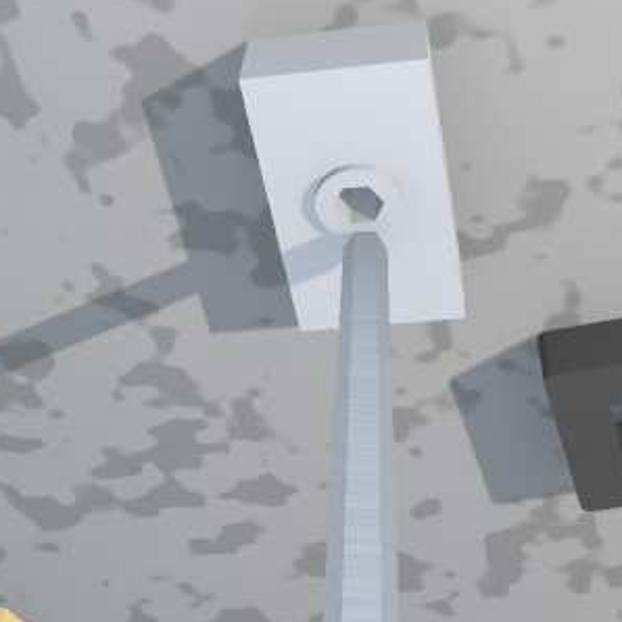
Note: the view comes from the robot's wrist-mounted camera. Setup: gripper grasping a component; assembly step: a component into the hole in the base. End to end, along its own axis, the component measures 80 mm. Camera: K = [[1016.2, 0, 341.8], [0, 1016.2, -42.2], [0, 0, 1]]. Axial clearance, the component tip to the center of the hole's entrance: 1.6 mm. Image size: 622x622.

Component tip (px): (365, 248)
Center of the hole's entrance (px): (358, 205)
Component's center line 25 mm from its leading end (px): (363, 368)
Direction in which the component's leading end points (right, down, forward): [0.03, -0.22, 0.98]
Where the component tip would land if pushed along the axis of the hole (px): (365, 239)
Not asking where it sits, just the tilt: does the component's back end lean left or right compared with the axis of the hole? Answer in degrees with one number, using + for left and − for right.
-1
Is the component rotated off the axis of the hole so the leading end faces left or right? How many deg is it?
1° left
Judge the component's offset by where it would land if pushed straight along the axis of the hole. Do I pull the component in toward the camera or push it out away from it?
Pull it in toward the camera, 5.6 mm.
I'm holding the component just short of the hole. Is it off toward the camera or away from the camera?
It's off away from the camera.
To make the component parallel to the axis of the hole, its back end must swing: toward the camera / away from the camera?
Away
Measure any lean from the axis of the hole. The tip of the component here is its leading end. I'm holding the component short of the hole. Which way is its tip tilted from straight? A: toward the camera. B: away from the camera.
B
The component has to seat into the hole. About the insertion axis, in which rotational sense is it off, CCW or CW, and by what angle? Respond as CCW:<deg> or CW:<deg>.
CW:10
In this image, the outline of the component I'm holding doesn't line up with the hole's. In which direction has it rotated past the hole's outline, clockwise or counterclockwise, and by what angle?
Clockwise, 10°.
